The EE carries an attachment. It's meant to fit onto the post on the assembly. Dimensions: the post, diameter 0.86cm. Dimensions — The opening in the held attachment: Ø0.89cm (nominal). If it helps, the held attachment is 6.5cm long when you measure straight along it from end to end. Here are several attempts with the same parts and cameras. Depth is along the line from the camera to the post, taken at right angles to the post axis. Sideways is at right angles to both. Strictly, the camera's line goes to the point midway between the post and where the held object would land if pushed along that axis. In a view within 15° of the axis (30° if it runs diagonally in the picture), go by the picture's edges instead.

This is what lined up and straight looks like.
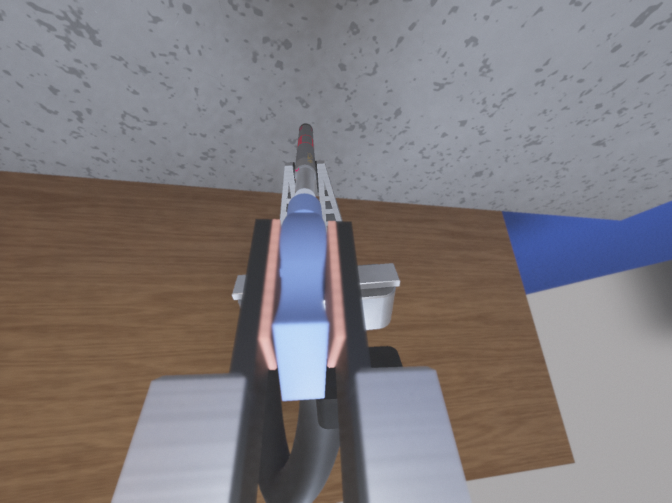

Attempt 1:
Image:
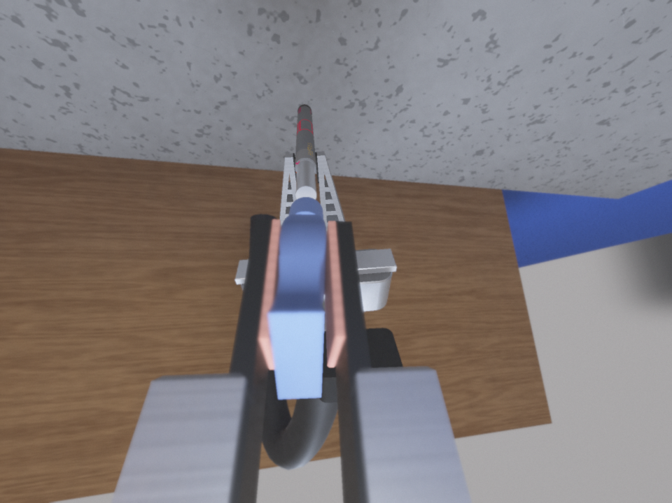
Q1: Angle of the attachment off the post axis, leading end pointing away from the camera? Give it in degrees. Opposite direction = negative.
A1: 9.0

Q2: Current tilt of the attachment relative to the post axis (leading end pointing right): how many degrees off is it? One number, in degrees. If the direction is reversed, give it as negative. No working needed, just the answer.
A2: 1.7

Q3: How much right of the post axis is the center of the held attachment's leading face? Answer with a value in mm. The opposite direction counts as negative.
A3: 0.0

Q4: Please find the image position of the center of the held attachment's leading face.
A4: [306, 212]

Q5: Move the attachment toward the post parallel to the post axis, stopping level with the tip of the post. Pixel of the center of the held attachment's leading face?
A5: [306, 195]

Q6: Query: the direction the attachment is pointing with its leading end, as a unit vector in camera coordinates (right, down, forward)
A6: [-0.07, -0.54, 0.84]

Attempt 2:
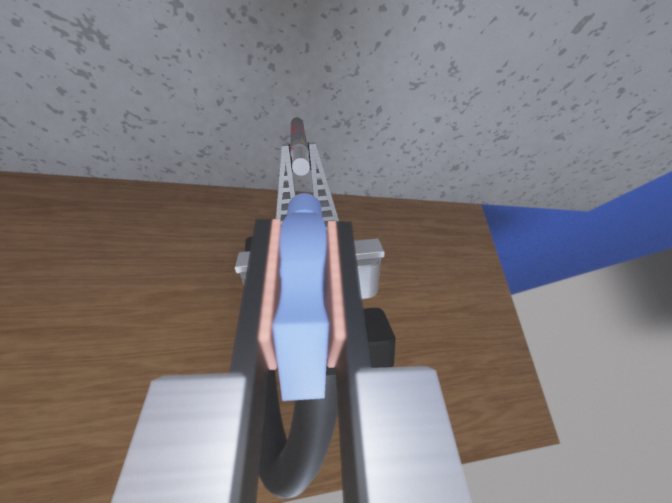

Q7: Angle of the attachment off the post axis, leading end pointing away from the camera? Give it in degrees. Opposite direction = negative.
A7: -1.6

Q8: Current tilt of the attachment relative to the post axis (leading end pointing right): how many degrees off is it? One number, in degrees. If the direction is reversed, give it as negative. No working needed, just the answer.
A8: 2.7

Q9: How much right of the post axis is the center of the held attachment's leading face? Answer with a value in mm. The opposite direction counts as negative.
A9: 0.1

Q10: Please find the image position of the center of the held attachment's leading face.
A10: [304, 208]

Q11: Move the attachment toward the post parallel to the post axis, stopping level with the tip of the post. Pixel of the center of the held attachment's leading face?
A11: [301, 174]

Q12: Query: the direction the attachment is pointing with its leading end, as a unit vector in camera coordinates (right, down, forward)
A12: [-0.09, -0.58, 0.81]

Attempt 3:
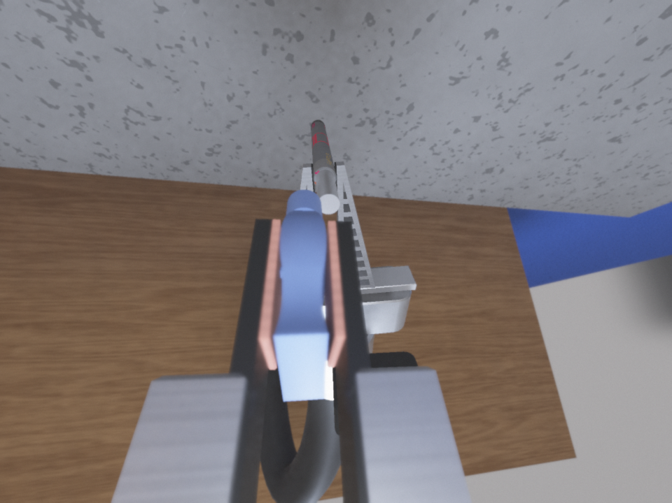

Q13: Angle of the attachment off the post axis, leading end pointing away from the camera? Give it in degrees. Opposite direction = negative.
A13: -1.9

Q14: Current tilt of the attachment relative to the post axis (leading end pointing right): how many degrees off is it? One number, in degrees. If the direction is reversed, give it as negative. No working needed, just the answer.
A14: 0.1

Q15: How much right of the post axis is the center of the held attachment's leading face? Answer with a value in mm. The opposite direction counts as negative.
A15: -9.2

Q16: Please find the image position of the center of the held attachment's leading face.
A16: [304, 204]

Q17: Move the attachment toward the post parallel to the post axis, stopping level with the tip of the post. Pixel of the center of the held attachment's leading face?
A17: [304, 202]

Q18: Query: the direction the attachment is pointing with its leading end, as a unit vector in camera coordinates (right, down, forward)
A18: [-0.08, -0.63, 0.77]

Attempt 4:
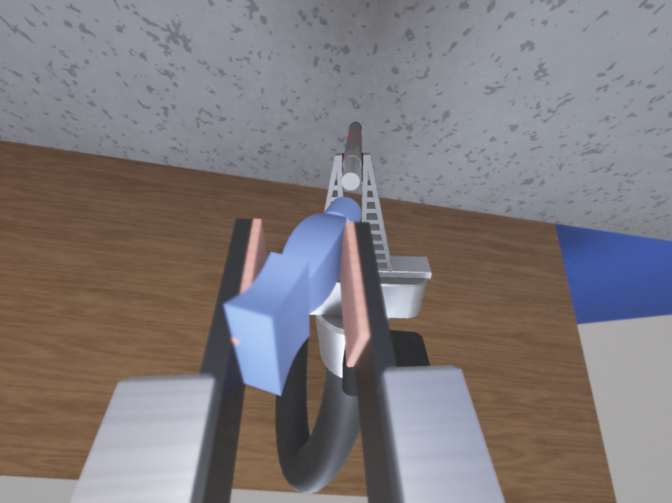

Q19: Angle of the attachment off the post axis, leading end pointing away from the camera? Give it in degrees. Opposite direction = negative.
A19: 0.2

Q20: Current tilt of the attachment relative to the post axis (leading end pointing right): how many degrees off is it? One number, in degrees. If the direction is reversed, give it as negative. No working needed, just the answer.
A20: 12.4

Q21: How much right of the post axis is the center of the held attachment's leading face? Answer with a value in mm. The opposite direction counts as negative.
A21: -1.0

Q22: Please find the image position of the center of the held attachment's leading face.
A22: [345, 212]

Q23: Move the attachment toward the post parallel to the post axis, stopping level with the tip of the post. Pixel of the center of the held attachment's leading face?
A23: [348, 183]

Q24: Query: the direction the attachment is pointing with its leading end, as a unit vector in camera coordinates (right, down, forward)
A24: [0.29, -0.53, 0.80]

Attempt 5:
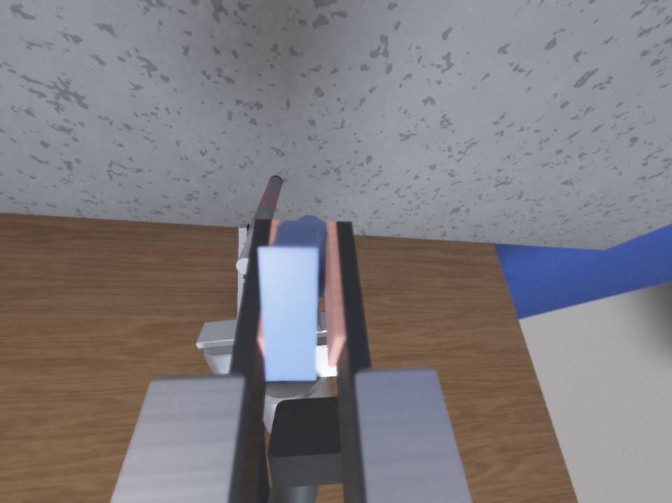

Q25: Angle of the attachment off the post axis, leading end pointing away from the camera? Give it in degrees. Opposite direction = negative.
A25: 12.9

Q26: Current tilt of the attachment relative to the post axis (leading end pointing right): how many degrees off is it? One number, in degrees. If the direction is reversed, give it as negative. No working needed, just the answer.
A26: 6.0

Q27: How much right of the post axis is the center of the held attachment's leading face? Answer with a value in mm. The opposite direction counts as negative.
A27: 22.1

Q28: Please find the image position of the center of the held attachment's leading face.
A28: [309, 231]

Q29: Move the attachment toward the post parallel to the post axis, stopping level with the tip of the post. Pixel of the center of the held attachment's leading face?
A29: [309, 225]

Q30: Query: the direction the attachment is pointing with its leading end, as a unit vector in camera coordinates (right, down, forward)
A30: [-0.04, -0.29, 0.95]

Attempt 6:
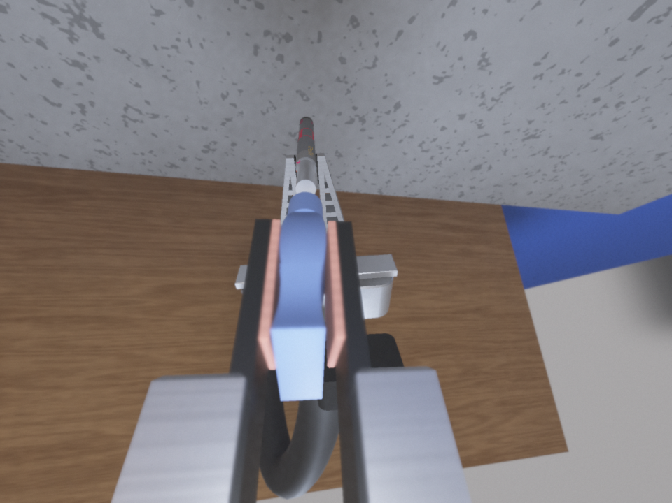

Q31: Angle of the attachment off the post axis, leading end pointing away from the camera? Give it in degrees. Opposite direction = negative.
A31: -0.2

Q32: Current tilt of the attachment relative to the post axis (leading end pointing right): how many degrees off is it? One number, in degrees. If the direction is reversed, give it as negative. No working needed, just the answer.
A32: 0.7

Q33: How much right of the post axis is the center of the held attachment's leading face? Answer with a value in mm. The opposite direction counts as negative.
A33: 0.0

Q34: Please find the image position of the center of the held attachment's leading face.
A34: [305, 207]

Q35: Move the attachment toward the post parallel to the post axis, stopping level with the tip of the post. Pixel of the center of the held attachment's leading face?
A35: [305, 189]

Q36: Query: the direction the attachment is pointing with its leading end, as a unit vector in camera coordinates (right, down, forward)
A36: [-0.07, -0.60, 0.80]

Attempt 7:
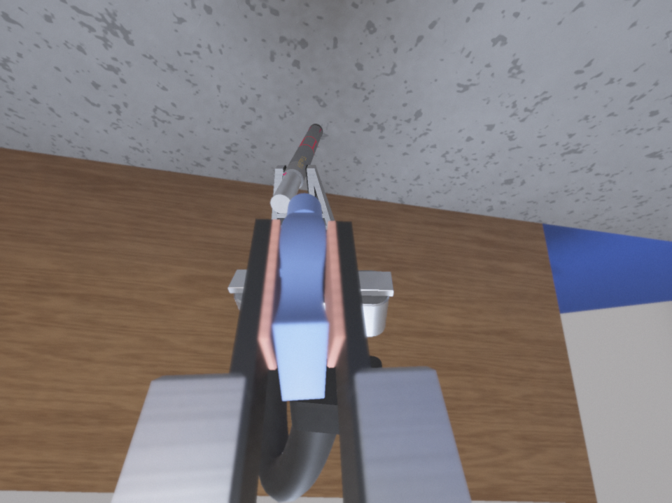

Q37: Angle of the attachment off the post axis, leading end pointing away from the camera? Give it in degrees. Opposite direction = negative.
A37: 4.2

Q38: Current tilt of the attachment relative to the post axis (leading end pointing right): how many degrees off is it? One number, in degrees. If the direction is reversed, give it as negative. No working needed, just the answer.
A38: -6.9

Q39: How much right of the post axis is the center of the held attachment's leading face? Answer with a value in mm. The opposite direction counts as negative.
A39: 9.1

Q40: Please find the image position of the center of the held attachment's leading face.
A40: [304, 208]

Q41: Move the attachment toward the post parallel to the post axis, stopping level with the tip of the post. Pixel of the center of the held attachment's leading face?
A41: [307, 199]

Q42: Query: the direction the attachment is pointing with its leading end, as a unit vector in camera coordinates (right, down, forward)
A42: [-0.09, -0.58, 0.81]
